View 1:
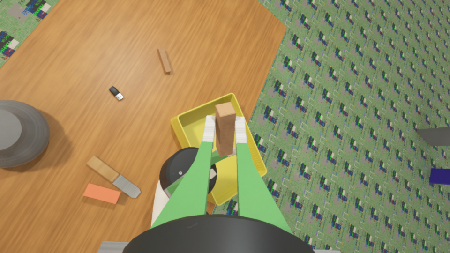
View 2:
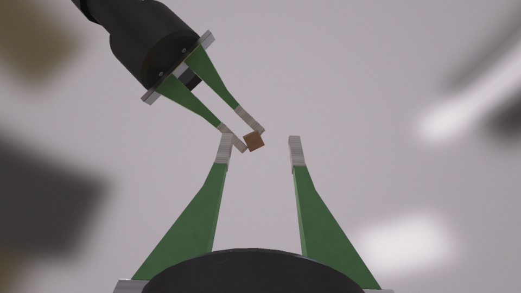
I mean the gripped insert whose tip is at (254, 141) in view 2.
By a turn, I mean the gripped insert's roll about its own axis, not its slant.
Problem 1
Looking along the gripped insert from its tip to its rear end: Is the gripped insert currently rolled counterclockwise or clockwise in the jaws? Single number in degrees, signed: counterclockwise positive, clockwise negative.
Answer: -20
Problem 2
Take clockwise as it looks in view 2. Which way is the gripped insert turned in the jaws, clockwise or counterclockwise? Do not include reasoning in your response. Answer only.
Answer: Clockwise
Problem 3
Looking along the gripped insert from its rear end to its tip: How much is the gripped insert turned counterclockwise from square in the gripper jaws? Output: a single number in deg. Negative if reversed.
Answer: 20
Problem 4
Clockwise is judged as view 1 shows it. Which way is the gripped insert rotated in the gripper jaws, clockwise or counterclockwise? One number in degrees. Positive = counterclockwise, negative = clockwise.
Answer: 20
